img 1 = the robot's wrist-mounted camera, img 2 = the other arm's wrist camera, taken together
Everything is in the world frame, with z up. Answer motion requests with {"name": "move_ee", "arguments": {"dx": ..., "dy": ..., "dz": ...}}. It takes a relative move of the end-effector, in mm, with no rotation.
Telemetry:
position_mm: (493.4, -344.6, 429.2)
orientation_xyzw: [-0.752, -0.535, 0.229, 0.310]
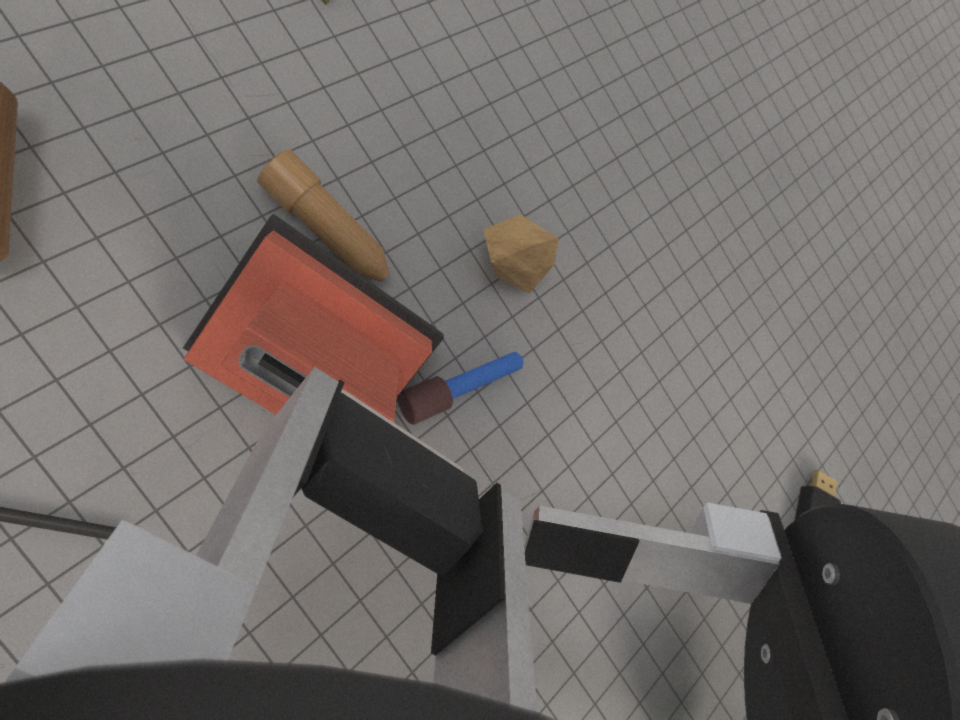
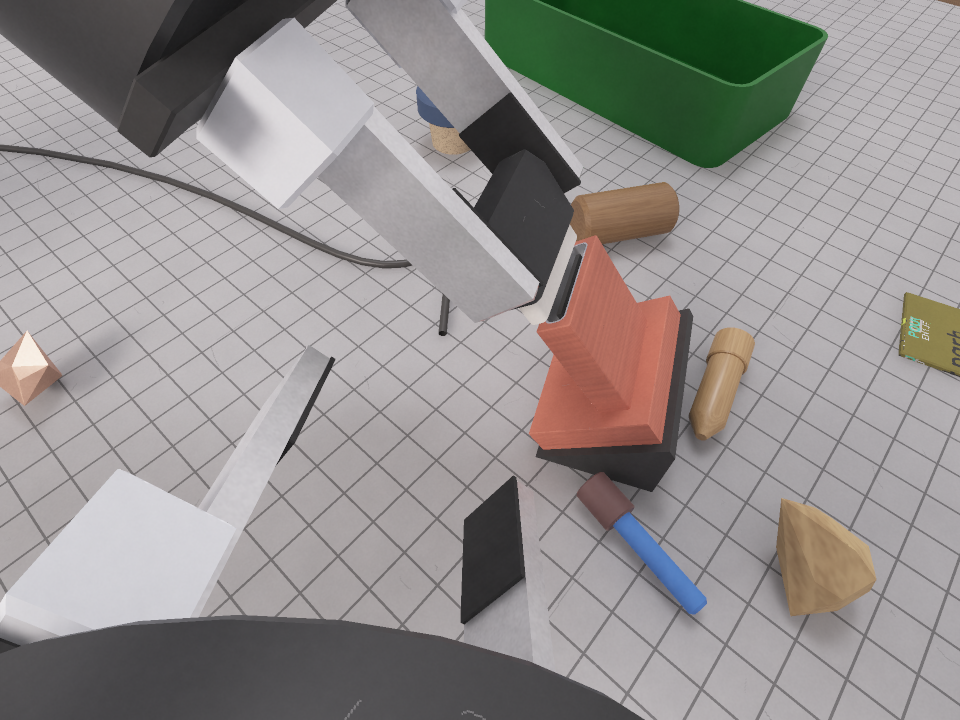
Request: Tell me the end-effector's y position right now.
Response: -344.6 mm
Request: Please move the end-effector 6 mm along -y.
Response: {"name": "move_ee", "arguments": {"dx": 0.0, "dy": -6.0, "dz": 0.0}}
